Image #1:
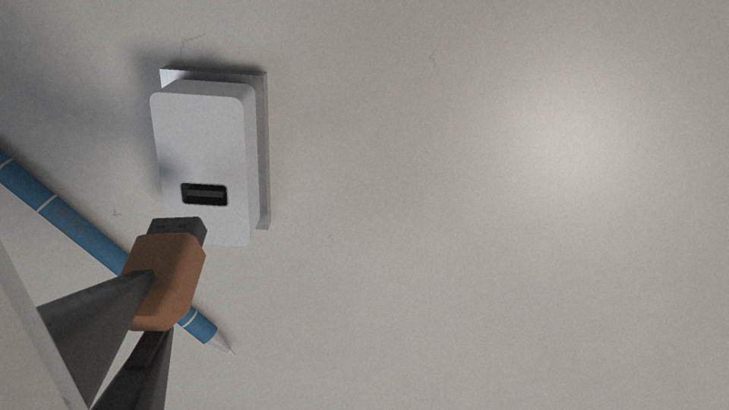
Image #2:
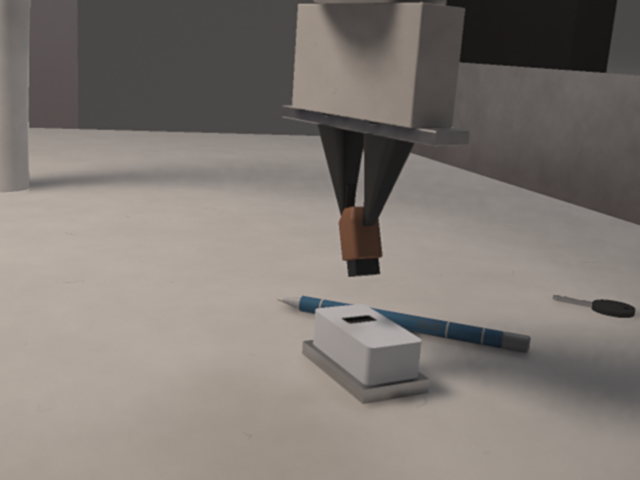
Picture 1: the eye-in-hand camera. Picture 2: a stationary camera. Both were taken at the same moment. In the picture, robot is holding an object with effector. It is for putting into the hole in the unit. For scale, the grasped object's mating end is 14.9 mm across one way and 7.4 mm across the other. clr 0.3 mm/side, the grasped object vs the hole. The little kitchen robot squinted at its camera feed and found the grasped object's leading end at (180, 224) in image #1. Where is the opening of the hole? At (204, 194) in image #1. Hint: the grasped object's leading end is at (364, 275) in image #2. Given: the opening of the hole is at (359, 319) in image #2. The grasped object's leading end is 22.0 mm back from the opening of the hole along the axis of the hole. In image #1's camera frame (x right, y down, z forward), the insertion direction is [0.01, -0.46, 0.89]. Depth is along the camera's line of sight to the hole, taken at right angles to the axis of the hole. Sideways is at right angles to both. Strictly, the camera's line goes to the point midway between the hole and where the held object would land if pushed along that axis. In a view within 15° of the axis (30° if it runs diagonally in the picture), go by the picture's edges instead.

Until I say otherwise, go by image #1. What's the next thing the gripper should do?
Tilt the object's rear end 11 degrees to the left and 17 degrees toward the viewer, pivoting on its tip. Roll it 9 degrees clockwise, as seen from its rear end. Move the object 0.7 mm to the right and 0.5 mm away from the viewer. Then slide it straight in.
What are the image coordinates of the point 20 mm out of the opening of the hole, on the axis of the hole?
(184, 223)
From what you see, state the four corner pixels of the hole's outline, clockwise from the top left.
(180, 182), (226, 185), (227, 206), (182, 203)
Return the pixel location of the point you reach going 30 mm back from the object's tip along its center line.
(146, 315)
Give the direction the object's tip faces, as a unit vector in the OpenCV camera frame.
[0.03, -0.74, 0.67]
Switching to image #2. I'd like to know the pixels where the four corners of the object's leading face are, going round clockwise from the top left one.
(347, 277), (357, 275), (381, 274), (371, 275)
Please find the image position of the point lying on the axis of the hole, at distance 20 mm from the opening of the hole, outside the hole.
(362, 279)
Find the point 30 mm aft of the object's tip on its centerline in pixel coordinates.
(357, 212)
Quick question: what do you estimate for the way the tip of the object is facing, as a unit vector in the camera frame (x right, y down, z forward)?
[0.10, 0.99, -0.08]
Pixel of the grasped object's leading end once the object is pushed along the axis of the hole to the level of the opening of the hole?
(360, 319)
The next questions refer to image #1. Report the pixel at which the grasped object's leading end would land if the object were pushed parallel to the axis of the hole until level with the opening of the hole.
(203, 192)
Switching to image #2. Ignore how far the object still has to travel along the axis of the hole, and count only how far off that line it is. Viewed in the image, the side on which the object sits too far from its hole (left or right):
Right
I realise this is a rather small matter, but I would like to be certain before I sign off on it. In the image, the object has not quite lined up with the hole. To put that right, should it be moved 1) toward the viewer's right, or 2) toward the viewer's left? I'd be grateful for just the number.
2
